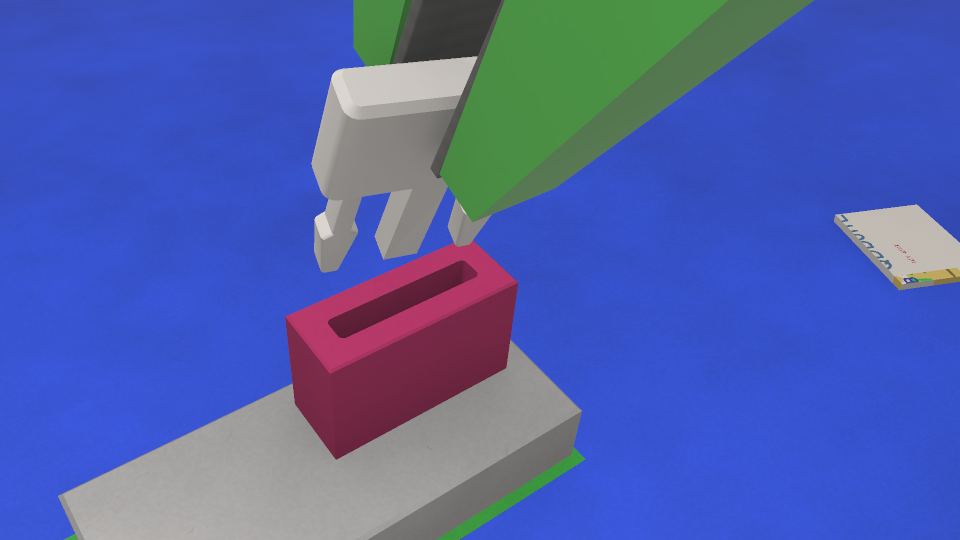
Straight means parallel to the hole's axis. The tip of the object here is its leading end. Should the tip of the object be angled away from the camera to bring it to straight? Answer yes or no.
no
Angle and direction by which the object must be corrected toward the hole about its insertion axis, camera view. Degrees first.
12° counterclockwise
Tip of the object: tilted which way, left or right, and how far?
12° to the left
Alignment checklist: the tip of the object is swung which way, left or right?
left
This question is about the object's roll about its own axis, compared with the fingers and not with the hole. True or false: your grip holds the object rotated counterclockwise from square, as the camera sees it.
False
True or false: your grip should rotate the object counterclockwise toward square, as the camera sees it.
True
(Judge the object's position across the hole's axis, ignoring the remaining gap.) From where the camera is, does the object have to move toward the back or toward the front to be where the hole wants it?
back
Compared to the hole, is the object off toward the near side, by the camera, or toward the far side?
Toward the near side, 6 mm.
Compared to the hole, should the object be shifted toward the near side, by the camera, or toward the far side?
Toward the far side, 6 mm.
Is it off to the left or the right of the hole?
left
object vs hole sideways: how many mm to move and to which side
2 mm, right
